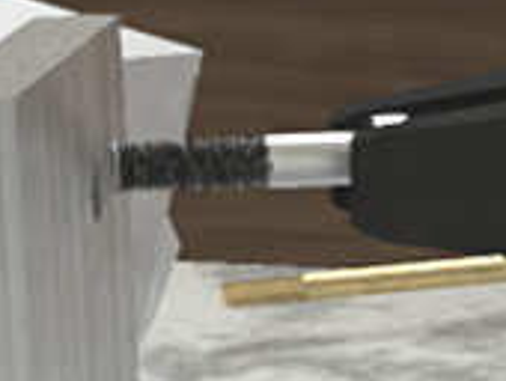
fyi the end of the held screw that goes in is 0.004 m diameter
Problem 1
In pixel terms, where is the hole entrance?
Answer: [96, 193]
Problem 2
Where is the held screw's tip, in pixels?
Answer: [112, 167]
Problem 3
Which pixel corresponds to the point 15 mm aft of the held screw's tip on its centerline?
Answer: [311, 160]
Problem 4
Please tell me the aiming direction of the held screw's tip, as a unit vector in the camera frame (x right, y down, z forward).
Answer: [-0.99, 0.06, -0.12]
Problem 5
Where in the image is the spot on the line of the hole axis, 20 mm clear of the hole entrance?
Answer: [367, 189]
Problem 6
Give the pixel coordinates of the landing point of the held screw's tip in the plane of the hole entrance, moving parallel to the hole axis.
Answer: [104, 168]
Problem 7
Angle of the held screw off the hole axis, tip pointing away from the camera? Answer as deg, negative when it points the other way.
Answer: -16
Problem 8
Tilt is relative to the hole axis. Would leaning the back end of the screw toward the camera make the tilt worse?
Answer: No
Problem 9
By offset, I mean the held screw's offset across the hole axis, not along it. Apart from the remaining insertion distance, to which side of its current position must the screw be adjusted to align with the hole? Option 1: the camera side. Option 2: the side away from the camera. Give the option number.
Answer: 1
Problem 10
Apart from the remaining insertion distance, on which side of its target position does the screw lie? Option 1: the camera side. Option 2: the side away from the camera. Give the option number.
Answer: 2
